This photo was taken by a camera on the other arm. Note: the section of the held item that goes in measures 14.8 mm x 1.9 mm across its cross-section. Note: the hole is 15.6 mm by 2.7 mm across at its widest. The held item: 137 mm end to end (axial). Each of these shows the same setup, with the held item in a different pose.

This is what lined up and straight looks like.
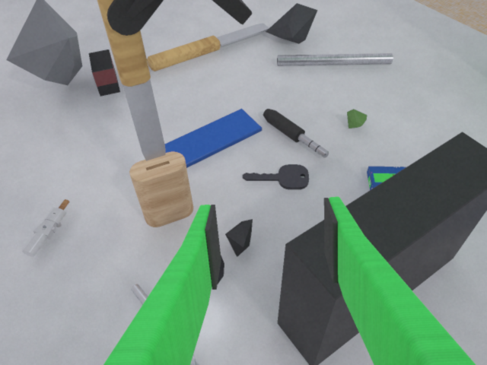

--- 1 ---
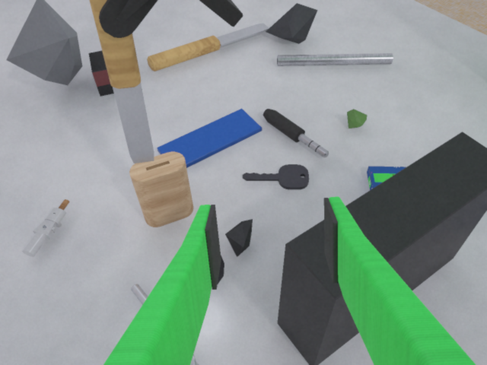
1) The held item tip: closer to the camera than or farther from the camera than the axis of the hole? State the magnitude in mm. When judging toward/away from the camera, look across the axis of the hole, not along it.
1.1 mm closer
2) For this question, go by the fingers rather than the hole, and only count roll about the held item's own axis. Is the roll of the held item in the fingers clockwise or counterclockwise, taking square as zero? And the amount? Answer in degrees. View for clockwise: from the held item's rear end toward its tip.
12° clockwise
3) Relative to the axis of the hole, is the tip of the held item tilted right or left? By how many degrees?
3° left

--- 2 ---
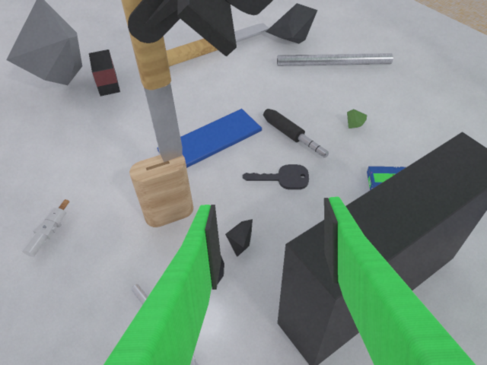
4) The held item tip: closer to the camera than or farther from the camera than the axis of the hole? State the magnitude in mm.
1.4 mm farther
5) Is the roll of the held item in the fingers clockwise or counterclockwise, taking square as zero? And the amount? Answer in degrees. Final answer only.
21° counterclockwise
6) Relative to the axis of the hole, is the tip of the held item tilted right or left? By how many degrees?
0°

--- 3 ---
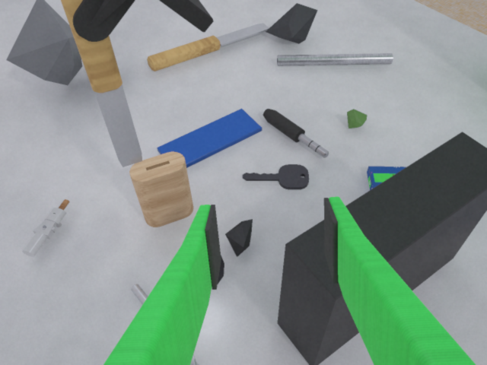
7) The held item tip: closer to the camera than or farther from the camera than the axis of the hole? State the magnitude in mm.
0.4 mm closer
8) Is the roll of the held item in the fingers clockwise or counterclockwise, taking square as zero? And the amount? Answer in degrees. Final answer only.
0°
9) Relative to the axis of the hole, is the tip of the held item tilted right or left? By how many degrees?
0°
